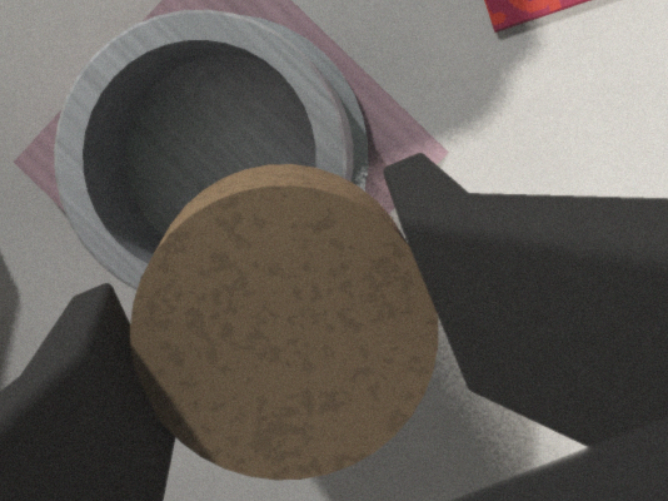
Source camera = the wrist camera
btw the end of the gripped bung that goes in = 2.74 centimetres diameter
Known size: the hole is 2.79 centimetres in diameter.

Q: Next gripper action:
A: Swing the gripped bung's tail end 4° left and 10° up in the image, pivoting on its leading end. Shift the gripped bung 10.7 mm left and 11.2 mm up in the image. Then guide it straight in.
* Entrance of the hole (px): [198, 159]
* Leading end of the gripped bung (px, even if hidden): [283, 259]
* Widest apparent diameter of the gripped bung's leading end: 183 px
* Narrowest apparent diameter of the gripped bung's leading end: 176 px
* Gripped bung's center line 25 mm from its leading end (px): [284, 325]
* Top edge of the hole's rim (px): [198, 40]
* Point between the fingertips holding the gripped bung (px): [277, 302]
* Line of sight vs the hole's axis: 8°
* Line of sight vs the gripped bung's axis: 15°
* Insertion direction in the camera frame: [0.08, -0.10, 0.99]
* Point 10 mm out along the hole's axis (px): [186, 159]
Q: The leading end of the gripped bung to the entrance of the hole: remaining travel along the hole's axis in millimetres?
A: Unclear from nearly end-on: about 3 to 22 mm. A side view would settle it.
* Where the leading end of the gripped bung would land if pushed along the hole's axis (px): [289, 253]
